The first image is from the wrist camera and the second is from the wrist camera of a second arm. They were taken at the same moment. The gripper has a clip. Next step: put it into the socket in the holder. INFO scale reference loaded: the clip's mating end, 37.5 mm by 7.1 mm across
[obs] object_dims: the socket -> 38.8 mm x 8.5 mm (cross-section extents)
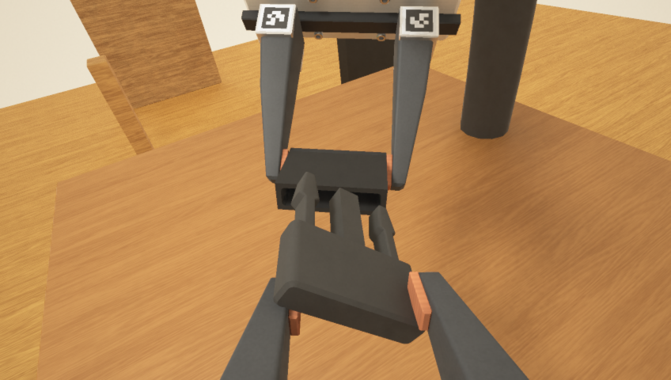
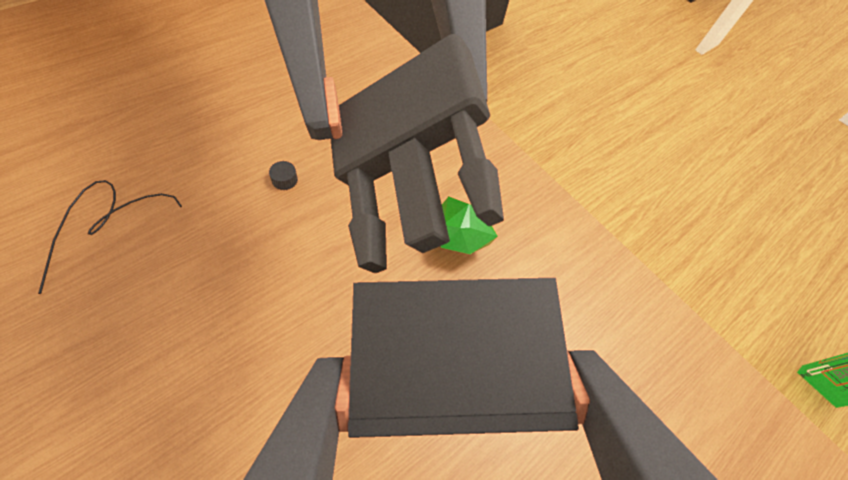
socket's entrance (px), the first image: (330, 199)
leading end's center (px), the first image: (343, 197)
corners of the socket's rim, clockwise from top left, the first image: (280, 187), (381, 193), (380, 211), (282, 205)
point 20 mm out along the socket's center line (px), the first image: (323, 234)
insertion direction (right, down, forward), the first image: [0.10, -0.56, 0.82]
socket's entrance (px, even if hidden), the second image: (453, 288)
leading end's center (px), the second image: (428, 244)
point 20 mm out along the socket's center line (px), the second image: (448, 208)
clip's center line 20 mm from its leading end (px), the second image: (412, 169)
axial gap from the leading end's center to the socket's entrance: 8 mm
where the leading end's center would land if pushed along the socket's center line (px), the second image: (429, 279)
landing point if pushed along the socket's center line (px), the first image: (345, 185)
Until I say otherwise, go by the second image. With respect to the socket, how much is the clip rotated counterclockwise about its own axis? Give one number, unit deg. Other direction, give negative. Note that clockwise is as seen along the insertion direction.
-31
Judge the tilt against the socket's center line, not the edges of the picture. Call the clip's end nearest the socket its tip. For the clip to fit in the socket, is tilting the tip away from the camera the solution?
Yes
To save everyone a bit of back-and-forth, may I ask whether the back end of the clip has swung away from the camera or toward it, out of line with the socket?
Away
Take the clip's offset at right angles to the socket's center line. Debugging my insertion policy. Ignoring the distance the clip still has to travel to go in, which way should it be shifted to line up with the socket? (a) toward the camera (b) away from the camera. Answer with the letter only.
b
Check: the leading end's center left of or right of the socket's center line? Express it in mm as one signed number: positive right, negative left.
-5
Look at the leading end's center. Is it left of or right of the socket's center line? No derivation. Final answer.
left
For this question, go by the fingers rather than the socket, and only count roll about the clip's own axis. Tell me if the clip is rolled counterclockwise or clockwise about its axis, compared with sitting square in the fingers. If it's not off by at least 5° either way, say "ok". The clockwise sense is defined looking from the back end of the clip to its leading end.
clockwise
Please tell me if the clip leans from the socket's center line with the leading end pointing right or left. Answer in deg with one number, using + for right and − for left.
9
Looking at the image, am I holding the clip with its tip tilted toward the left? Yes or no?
No
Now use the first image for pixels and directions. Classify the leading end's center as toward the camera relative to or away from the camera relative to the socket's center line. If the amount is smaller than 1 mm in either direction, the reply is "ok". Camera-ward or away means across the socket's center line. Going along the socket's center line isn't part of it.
toward
